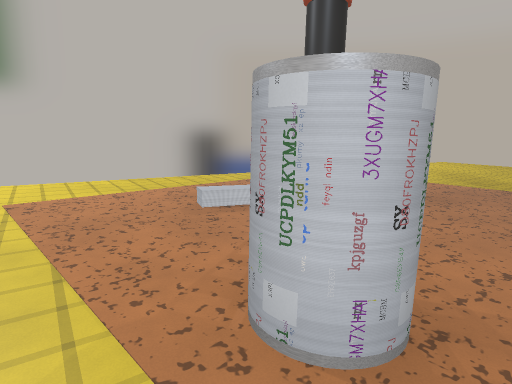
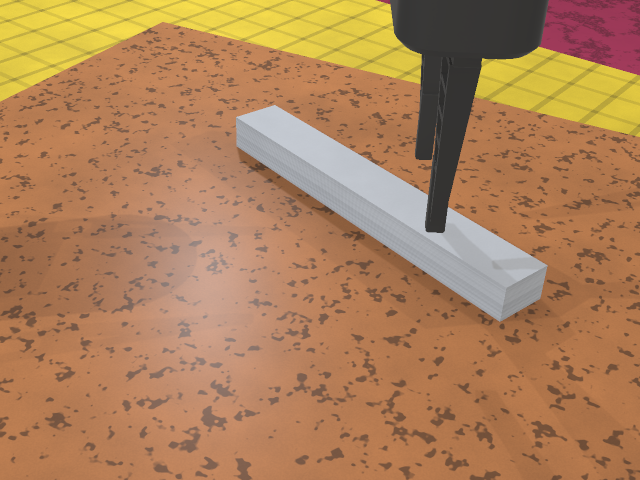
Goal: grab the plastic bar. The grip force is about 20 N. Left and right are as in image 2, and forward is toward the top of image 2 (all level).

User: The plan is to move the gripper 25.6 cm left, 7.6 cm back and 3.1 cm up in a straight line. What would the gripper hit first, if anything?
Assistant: The can
